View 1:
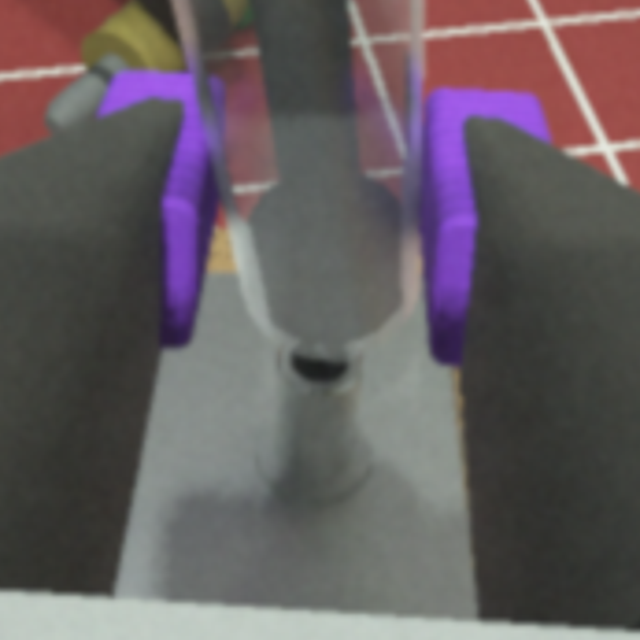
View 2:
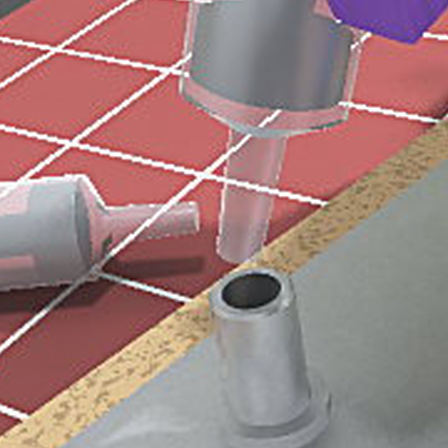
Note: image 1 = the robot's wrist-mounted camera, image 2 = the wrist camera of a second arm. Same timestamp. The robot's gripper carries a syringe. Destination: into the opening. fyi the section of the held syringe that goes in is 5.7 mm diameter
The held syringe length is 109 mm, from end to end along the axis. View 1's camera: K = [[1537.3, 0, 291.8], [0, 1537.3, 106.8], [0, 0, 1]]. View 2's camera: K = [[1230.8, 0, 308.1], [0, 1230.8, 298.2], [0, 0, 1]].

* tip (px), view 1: [338, 342]
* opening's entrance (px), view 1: [320, 359]
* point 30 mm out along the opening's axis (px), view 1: [333, 149]
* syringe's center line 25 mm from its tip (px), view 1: [326, 238]
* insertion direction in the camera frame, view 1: [-0.03, 0.75, 0.67]
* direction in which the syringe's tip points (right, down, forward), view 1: [0.07, 0.50, 0.86]
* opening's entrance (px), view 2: [251, 290]
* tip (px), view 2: [238, 254]
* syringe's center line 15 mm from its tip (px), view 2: [261, 117]
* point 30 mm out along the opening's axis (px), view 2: [202, 23]
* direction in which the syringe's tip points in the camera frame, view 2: [-0.17, 0.88, 0.45]
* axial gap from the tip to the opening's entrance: 3.6 mm
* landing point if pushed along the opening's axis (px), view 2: [243, 282]
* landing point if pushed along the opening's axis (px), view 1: [336, 364]

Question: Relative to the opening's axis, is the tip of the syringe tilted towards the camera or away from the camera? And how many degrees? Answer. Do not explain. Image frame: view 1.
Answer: 19° away

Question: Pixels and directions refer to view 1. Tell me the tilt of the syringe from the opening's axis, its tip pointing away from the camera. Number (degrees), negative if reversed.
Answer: 19

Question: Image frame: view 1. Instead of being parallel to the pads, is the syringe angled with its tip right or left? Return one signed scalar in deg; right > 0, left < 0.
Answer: 4

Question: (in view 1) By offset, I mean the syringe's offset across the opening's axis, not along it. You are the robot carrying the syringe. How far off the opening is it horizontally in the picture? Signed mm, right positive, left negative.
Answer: +1.8 mm

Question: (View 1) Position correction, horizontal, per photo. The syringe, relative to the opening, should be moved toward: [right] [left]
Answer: Left

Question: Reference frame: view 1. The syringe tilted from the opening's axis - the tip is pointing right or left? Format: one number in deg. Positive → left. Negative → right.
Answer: -4

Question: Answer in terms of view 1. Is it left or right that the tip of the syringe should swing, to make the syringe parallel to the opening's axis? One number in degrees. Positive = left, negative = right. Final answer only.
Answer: 4

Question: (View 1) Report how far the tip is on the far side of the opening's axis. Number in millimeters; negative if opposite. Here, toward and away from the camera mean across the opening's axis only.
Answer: -0.5

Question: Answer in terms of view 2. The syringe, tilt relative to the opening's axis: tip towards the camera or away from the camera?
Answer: towards

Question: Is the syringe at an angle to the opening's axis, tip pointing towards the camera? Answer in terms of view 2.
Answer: yes

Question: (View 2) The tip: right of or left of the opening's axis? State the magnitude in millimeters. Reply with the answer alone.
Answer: 0.6 mm left

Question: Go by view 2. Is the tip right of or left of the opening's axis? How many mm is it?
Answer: 0.6 mm left

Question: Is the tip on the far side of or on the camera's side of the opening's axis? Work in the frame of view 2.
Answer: far side

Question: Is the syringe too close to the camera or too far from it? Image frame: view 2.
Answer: Too far
